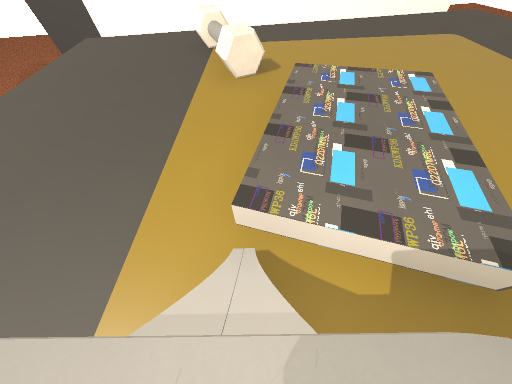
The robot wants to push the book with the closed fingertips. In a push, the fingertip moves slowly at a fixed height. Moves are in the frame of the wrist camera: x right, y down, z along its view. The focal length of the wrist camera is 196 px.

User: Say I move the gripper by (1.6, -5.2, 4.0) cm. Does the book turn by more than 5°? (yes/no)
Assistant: yes

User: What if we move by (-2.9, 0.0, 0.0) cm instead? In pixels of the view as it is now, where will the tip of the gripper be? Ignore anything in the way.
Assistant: (192, 256)
